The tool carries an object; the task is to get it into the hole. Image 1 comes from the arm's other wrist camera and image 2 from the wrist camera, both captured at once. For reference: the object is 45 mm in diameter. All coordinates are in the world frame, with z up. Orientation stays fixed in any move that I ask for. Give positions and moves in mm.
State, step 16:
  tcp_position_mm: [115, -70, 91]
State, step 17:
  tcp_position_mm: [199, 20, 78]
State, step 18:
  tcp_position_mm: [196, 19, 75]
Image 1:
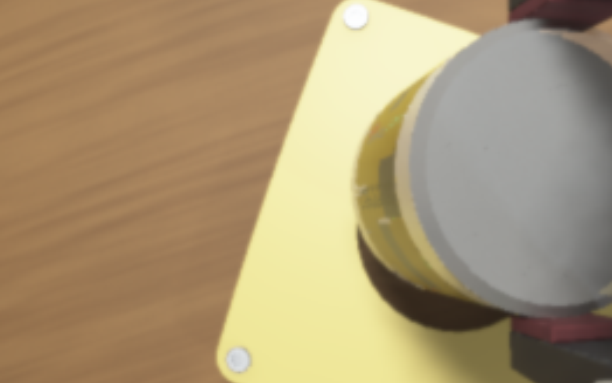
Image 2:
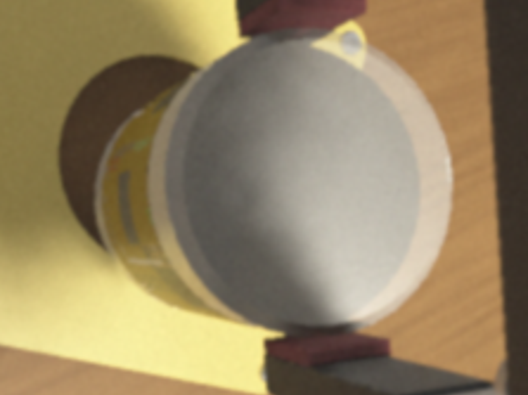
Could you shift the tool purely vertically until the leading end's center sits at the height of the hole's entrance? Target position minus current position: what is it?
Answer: [0, 0, -16]

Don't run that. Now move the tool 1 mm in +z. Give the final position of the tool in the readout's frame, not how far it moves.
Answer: [196, 19, 76]
